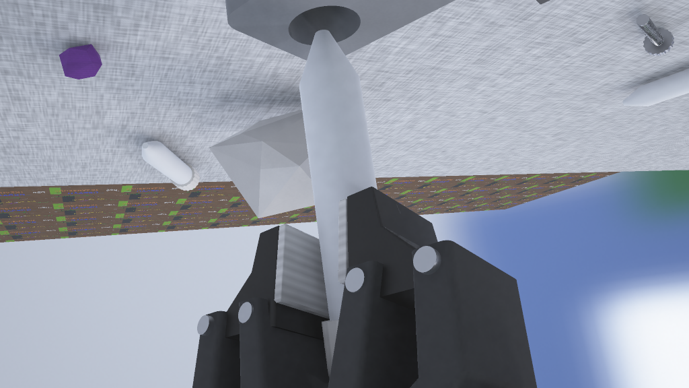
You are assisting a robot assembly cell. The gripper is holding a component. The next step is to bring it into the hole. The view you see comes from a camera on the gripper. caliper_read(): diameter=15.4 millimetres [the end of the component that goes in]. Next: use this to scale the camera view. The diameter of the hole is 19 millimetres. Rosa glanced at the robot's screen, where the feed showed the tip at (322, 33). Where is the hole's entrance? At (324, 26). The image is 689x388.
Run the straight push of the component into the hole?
Yes. It's lined up and straight, so slide it straight in.

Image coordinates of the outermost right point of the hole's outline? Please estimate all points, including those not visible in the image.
(360, 21)

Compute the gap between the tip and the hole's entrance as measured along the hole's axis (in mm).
2.4 mm

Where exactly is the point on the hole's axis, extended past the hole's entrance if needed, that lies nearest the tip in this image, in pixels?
(325, 35)

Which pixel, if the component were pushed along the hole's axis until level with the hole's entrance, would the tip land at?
(321, 25)
